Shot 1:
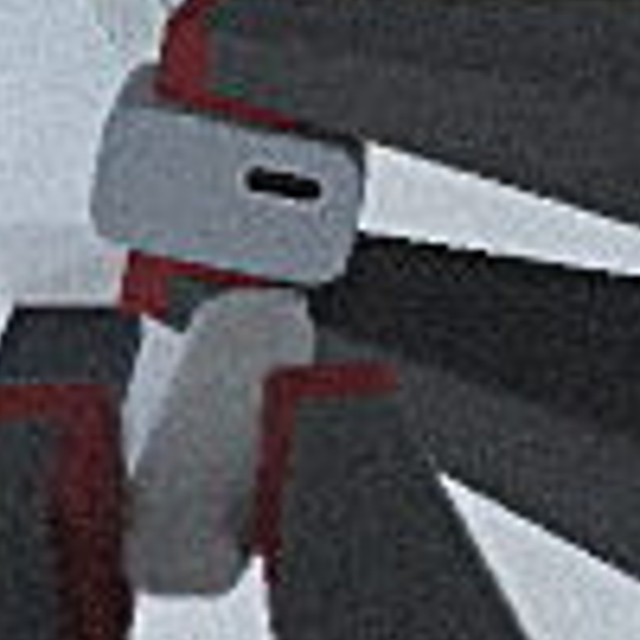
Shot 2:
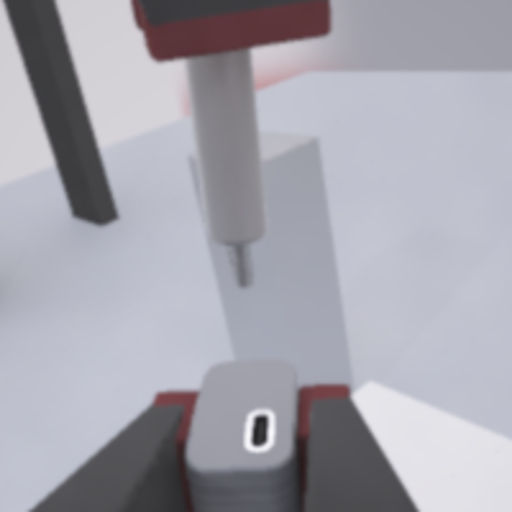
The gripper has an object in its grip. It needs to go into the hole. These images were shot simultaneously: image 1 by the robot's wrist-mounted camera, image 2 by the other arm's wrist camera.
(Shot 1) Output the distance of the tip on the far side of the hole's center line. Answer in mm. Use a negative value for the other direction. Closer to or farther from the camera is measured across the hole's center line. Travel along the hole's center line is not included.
-0.1
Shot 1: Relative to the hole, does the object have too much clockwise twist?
No.
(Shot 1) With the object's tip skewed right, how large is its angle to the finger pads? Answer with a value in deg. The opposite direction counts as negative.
6
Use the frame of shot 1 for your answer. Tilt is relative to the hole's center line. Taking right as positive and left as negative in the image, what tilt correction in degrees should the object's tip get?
-3°
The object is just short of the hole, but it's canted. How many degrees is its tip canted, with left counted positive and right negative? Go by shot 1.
-3°
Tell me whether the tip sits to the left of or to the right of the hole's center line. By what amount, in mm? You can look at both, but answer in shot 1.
right, 0.1 mm
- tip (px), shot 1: [263, 299]
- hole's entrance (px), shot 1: [283, 184]
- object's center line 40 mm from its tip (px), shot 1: [188, 539]
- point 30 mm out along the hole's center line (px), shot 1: [260, 310]
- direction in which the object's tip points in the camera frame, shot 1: [0.18, -0.35, 0.92]
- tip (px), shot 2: [241, 277]
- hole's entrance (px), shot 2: [260, 430]
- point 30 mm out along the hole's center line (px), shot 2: [239, 264]
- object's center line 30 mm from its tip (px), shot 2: [217, 60]
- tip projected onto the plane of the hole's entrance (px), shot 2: [260, 430]
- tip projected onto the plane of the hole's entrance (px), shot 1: [284, 184]
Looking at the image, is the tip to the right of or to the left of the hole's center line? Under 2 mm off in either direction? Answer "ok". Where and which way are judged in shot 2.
ok
